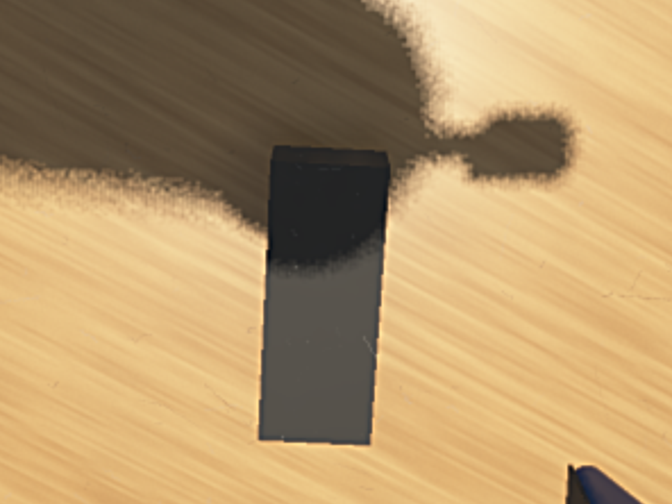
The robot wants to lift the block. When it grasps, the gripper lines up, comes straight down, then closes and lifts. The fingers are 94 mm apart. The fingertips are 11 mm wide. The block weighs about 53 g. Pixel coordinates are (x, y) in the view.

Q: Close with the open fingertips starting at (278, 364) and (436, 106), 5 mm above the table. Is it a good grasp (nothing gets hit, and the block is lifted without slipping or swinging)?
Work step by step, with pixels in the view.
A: Way in: a finger hits the block at (292, 393).
Answer: No.
